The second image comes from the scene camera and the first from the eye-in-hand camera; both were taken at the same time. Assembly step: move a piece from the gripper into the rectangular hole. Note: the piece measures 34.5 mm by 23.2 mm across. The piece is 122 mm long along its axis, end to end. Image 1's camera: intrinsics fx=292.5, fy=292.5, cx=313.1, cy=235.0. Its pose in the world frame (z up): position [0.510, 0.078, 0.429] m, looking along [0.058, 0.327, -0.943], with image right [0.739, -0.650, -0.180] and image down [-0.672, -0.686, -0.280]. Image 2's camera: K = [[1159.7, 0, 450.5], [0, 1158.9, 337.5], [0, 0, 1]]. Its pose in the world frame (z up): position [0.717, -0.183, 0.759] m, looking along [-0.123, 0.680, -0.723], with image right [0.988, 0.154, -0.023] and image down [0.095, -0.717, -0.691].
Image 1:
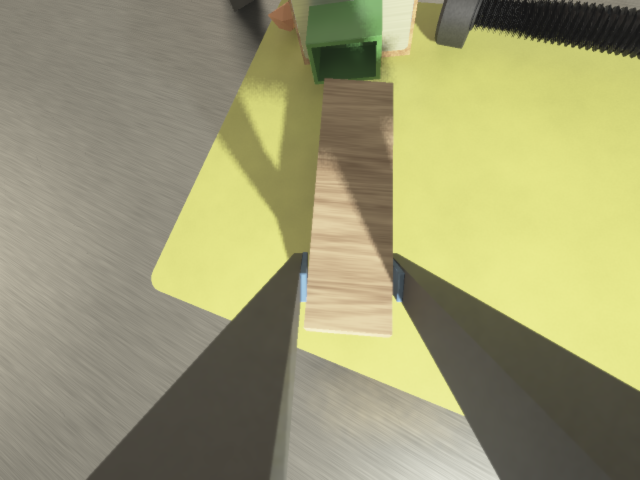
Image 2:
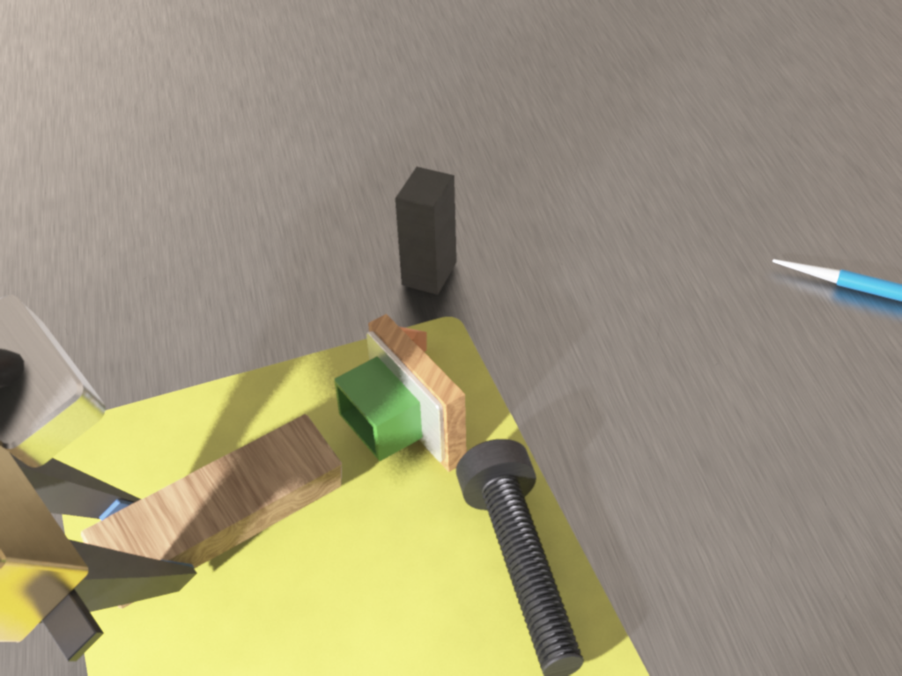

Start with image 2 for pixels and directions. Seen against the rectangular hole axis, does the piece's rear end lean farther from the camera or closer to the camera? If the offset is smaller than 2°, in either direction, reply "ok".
ok
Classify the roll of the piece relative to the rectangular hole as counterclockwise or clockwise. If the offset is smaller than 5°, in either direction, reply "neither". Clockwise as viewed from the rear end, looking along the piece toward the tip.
Clockwise
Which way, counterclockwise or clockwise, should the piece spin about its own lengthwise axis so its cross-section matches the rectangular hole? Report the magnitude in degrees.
Counterclockwise, 11°
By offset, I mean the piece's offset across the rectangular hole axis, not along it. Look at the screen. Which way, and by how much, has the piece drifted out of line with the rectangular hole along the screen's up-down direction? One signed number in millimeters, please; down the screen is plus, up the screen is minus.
+5.2 mm
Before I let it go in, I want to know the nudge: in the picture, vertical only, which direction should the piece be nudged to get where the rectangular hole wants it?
Up
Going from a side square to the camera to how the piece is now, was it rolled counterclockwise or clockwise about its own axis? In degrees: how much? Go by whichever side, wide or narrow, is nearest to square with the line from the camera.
Counterclockwise, 26°
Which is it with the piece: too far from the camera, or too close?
Too close to the camera, 4.4 mm.
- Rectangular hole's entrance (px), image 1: (345, 62)
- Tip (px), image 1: (355, 95)
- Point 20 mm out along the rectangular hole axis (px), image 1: (343, 92)
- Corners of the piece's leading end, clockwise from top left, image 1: (326, 78), (390, 82), (381, 110), (325, 107)
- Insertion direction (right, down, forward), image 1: [0.07, -0.96, 0.27]
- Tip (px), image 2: (324, 449)
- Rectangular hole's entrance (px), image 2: (356, 420)
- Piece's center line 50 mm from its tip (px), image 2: (237, 496)
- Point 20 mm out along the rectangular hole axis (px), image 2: (323, 438)
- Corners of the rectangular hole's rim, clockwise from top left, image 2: (336, 385), (373, 426), (376, 455), (340, 414)
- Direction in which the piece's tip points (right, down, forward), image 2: [0.82, -0.43, 0.39]
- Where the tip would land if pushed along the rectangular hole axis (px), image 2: (363, 427)
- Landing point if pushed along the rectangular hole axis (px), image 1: (357, 61)
